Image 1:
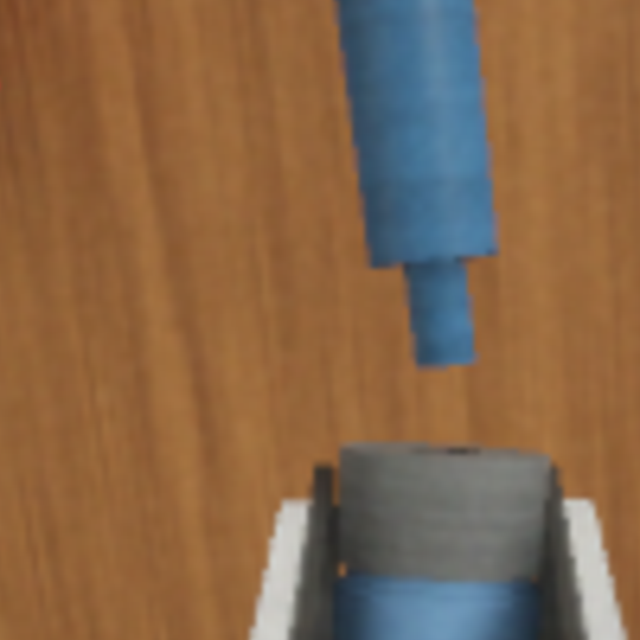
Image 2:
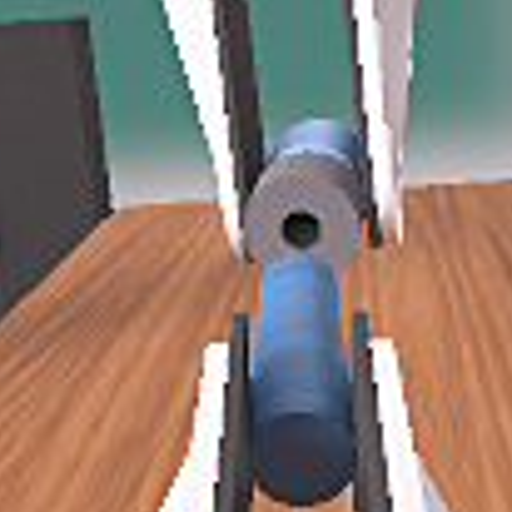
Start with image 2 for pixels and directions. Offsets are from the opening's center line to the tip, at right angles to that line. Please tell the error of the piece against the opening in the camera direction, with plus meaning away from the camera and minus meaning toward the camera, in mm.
+2 mm
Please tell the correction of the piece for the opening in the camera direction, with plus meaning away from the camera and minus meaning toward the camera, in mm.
-2 mm
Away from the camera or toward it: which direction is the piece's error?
Away from the camera.
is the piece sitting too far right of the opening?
yes
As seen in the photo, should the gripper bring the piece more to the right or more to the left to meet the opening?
It should bring it more to the left.
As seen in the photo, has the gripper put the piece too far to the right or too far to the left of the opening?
It has put it too far to the right.
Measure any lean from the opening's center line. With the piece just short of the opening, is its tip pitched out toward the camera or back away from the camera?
Back away from the camera
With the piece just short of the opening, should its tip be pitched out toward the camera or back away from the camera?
Out toward the camera
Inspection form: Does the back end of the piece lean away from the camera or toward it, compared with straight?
The back end leans 6° toward the camera.
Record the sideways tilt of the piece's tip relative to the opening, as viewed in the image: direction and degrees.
Left, 8°
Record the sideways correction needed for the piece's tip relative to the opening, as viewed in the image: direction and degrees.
Right, 8°
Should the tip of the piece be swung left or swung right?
It should be swung right.
